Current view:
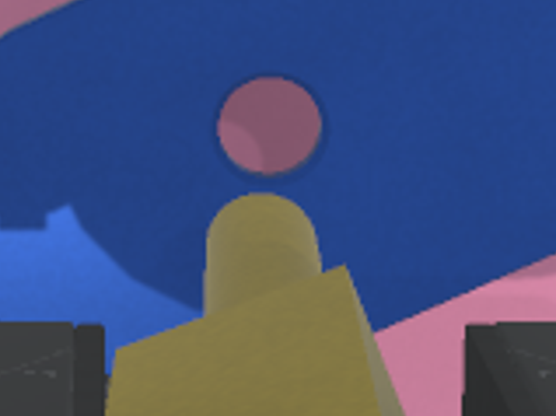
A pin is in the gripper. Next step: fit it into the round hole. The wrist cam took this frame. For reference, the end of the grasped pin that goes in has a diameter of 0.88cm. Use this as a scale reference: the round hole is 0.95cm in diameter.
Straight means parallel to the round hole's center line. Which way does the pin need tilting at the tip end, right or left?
Left
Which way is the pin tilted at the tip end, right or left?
Right
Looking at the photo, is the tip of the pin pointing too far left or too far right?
It's pointing too far right.
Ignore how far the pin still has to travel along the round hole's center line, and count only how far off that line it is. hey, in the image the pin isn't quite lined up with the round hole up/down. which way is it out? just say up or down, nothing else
down
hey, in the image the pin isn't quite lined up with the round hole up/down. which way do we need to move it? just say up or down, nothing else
up
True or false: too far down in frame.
True
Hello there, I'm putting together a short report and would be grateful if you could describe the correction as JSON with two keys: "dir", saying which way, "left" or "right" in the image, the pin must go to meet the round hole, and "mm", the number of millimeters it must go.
{"dir": "right", "mm": 2}
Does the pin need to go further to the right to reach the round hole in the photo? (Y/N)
Y
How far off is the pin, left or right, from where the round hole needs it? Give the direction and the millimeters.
2 mm left
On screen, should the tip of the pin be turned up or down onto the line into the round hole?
up
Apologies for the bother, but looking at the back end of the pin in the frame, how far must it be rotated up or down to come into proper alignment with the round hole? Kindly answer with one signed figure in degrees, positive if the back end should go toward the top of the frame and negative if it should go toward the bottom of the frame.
-2°
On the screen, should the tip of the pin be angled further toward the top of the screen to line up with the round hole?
Yes
